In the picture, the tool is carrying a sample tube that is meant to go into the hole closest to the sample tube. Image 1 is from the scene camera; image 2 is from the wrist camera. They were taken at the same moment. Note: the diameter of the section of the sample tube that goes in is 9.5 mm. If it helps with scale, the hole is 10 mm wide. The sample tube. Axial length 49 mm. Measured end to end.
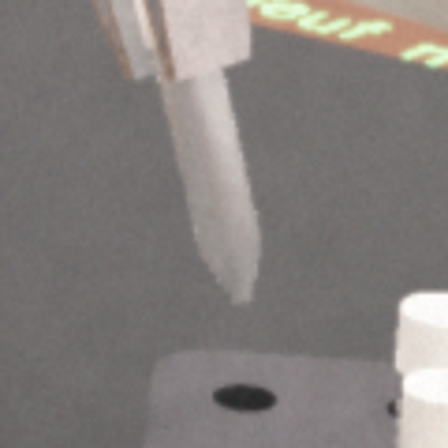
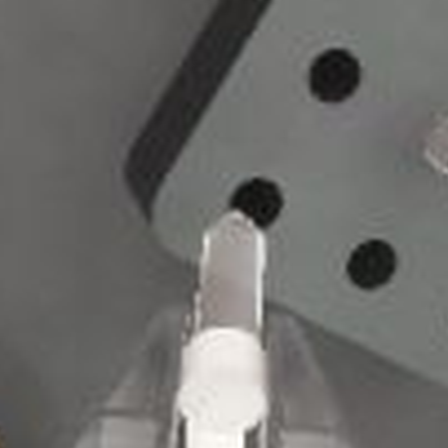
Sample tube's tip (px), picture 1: (243, 302)
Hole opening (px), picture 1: (245, 398)
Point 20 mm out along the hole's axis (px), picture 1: (254, 273)
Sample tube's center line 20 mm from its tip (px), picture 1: (213, 172)
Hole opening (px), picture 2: (256, 204)
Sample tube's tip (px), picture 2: (236, 217)
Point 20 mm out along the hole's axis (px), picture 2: (292, 247)
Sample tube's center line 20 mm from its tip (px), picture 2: (231, 283)
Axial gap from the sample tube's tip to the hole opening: 0.0121 m
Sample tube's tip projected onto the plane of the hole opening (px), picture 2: (216, 192)
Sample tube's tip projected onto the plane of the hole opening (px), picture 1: (238, 376)
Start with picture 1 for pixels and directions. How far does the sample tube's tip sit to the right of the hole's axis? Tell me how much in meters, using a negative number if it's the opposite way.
-0.0013
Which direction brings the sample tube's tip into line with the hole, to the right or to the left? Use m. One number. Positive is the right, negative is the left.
0.0013
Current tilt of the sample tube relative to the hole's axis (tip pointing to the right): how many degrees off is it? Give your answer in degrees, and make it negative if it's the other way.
17
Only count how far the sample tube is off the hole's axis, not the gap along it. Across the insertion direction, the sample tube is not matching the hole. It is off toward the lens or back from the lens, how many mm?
Back from the lens, 7.7 mm.
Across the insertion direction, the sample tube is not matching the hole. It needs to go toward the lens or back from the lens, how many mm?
Toward the lens, 7.7 mm.
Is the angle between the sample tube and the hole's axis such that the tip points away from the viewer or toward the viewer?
Toward
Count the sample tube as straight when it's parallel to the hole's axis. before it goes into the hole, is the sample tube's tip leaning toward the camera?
yes
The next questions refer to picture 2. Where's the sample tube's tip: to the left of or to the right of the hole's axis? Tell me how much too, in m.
0.0072 m left
